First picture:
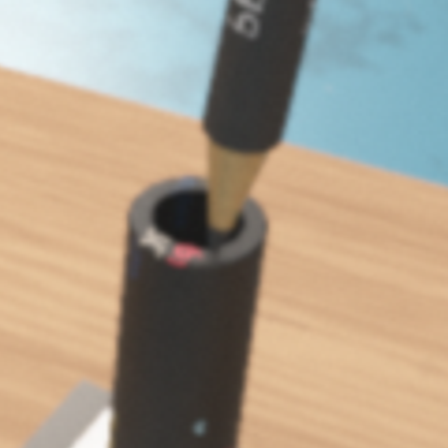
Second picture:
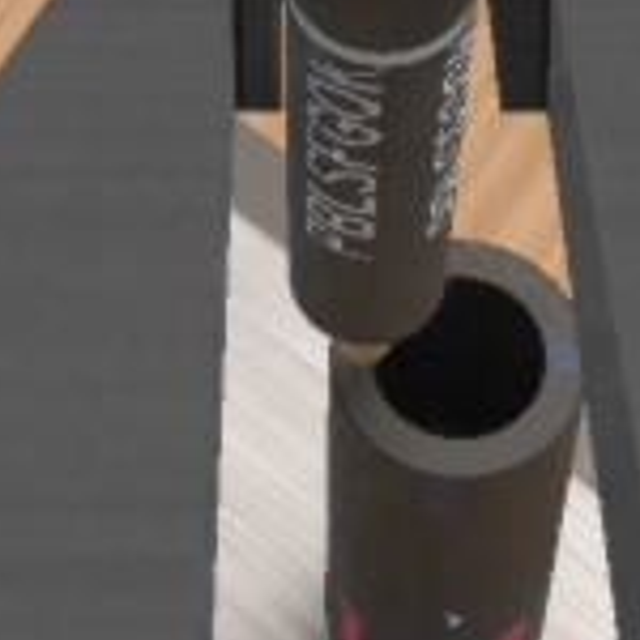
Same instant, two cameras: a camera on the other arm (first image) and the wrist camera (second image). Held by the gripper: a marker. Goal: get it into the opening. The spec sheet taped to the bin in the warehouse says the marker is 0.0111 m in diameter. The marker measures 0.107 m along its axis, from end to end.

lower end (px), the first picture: (214, 251)
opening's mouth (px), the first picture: (197, 218)
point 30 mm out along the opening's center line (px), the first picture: (217, 46)
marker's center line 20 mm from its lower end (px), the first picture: (240, 137)
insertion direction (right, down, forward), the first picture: [0.02, 0.76, 0.64]
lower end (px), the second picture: (362, 364)
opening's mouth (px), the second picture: (458, 356)
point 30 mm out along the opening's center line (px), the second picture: (475, 185)
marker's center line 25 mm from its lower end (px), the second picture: (367, 253)
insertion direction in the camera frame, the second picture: [0.00, 0.52, 0.85]
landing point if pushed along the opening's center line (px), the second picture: (361, 365)
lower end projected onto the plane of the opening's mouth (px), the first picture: (214, 252)
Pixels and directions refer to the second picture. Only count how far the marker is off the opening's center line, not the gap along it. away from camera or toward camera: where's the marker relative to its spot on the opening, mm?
toward camera, 1.3 mm
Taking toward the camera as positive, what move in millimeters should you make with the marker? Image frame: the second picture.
-1.3 mm
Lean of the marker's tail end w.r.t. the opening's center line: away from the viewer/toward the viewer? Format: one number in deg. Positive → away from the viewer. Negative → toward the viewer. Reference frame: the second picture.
-5
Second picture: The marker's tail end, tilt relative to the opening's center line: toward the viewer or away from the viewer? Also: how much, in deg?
toward, 5°
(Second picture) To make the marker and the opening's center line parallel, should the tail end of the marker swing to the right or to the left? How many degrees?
0°
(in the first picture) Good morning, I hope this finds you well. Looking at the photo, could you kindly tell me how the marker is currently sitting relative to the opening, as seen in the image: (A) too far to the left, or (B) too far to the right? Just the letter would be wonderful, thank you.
B
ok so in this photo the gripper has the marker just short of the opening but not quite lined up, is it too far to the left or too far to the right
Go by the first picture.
too far to the right
